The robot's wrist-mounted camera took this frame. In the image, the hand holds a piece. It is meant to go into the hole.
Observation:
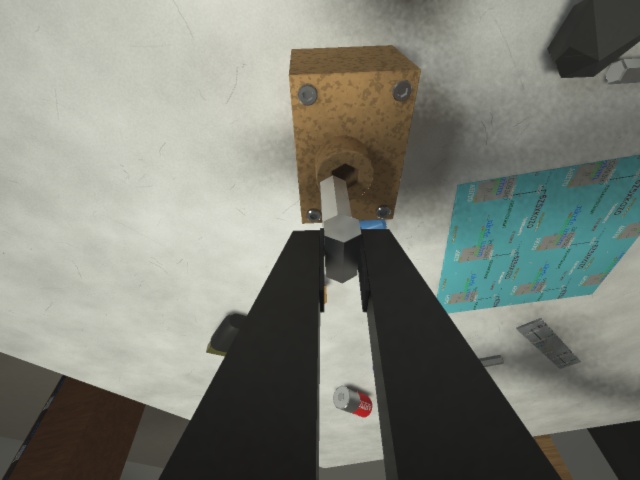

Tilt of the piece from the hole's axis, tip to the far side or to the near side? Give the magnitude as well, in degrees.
near side, 3°
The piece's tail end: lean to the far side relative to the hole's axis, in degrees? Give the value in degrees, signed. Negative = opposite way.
+3
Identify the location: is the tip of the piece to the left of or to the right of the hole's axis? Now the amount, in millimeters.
left, 4.7 mm
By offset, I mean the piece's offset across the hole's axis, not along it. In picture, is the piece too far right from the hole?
No
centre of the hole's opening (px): (345, 178)
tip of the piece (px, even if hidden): (332, 186)
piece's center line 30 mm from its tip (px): (340, 253)
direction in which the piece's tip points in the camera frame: [-0.04, -0.72, 0.69]
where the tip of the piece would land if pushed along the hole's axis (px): (331, 178)
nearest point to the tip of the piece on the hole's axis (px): (346, 185)
